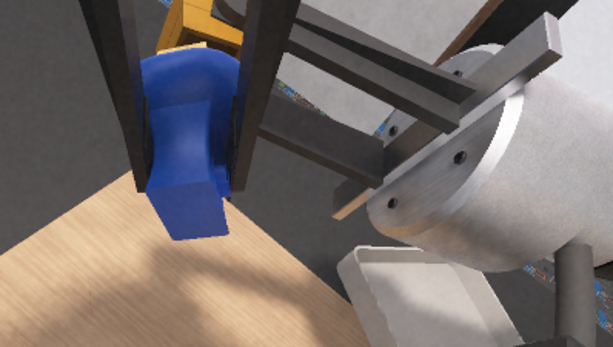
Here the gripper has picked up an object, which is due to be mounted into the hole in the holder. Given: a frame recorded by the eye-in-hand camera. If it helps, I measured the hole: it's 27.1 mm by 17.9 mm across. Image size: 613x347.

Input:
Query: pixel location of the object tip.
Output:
(190, 75)
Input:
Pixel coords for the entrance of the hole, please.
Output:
(198, 74)
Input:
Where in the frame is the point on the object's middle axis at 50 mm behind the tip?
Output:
(190, 203)
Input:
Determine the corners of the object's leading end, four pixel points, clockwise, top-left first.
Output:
(158, 50), (205, 41), (217, 97), (177, 104)
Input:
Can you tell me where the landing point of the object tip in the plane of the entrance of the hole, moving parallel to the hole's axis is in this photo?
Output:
(190, 72)
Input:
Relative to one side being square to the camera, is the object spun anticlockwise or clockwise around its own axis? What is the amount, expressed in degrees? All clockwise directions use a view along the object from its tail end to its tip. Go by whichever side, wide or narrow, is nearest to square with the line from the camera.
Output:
anticlockwise, 13 degrees
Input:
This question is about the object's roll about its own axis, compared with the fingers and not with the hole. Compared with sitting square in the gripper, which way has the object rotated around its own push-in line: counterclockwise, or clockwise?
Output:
It has rotated counterclockwise, by 13 degrees.
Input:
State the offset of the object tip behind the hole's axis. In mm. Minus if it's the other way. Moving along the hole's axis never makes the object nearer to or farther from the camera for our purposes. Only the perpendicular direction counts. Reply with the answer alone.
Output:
-1
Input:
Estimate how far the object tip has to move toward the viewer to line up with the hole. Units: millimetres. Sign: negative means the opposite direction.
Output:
-1
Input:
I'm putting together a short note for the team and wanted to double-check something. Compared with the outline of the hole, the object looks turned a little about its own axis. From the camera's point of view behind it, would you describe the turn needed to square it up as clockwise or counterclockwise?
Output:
Clockwise
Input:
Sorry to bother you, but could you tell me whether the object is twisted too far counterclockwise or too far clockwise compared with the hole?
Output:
Counterclockwise
